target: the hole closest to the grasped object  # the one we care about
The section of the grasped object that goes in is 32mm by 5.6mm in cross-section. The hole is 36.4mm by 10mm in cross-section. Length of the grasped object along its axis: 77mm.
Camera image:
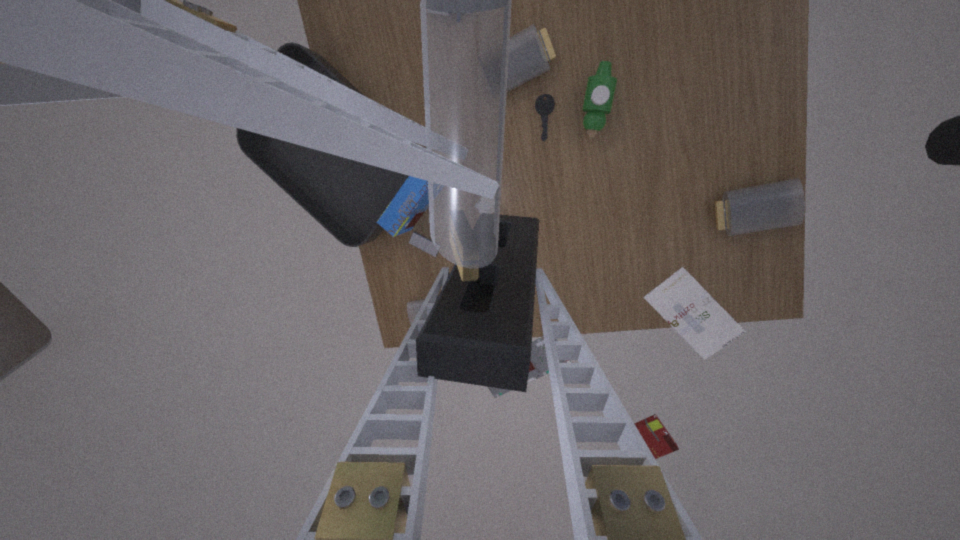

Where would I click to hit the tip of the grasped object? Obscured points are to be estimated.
[462, 259]
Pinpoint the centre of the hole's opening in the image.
[481, 284]
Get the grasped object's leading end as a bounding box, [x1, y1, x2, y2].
[449, 241, 477, 281]
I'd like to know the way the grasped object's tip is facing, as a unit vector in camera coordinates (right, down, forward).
[-0.03, 0.87, 0.50]
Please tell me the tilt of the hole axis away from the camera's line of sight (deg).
61 degrees
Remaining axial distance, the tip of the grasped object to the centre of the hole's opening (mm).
9.4 mm
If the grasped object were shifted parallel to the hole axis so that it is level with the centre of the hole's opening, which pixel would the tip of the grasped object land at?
[462, 281]
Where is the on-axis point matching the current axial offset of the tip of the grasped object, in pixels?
[482, 261]
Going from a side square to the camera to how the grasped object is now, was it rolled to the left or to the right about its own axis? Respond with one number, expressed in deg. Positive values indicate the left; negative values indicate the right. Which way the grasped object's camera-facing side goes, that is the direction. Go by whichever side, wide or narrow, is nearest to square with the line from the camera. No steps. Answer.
-9
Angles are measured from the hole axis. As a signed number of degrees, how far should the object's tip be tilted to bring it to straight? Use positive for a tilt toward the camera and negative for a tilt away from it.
+3°
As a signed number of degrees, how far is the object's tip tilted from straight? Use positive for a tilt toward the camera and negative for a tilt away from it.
-3°
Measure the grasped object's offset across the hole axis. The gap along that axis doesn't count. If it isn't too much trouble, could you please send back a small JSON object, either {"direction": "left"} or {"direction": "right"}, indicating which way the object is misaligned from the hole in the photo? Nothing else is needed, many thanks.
{"direction": "left"}
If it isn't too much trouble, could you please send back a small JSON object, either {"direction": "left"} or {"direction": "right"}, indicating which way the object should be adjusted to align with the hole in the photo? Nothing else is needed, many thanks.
{"direction": "right"}
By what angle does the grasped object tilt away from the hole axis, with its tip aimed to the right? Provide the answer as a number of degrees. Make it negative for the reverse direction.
1
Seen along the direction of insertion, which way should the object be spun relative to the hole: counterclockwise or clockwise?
It should be spun clockwise.
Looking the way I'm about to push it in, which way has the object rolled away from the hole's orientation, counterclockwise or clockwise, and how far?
Counterclockwise, 21°.
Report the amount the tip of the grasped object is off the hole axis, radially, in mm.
7.4 mm
